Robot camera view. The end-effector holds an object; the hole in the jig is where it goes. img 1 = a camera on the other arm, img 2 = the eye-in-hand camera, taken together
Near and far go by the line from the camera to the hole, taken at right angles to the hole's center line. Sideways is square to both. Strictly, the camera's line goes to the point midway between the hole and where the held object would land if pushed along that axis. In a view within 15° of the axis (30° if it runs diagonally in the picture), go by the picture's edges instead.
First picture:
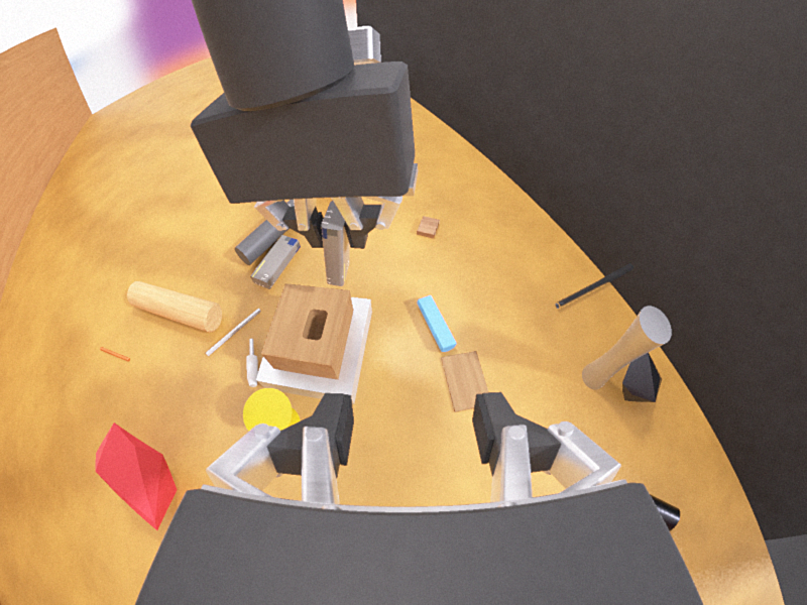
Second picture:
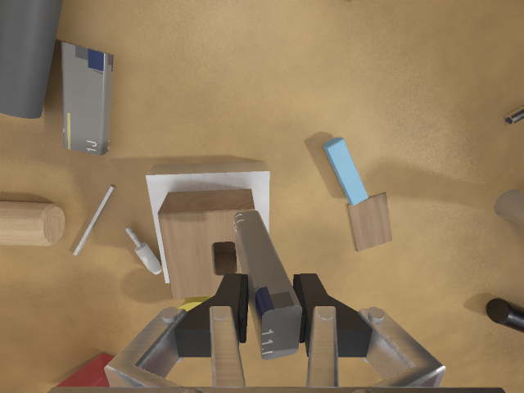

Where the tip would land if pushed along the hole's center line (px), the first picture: [342, 289]
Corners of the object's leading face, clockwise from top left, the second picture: [233, 212], [259, 209], [259, 248], [235, 251]
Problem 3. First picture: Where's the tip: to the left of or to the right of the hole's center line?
Right
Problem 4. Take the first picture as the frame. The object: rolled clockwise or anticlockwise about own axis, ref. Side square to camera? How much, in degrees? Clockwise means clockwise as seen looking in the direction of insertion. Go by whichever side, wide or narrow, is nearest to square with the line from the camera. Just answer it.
15.6 deg clockwise
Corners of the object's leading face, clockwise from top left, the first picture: [333, 258], [350, 261], [343, 287], [325, 283]
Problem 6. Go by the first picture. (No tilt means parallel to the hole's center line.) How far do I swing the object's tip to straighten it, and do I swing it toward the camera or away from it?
5.1°, toward the camera
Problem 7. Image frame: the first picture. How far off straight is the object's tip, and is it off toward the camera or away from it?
5.1°, away from the camera
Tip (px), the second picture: [247, 231]
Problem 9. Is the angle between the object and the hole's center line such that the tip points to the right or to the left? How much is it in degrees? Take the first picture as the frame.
5.5 deg left
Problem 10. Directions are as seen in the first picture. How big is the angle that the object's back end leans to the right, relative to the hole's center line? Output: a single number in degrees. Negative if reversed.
5.5
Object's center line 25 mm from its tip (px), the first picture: [337, 250]
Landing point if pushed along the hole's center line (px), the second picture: [245, 210]
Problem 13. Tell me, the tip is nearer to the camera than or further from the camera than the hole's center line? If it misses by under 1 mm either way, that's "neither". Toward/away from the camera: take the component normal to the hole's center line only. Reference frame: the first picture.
Further
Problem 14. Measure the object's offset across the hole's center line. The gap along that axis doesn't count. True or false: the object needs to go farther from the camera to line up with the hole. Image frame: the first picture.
False
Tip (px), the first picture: [338, 272]
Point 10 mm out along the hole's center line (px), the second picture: [224, 269]
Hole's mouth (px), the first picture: [315, 324]
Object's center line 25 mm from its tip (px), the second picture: [258, 264]
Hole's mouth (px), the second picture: [224, 259]
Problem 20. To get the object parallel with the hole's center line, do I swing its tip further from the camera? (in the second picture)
Yes
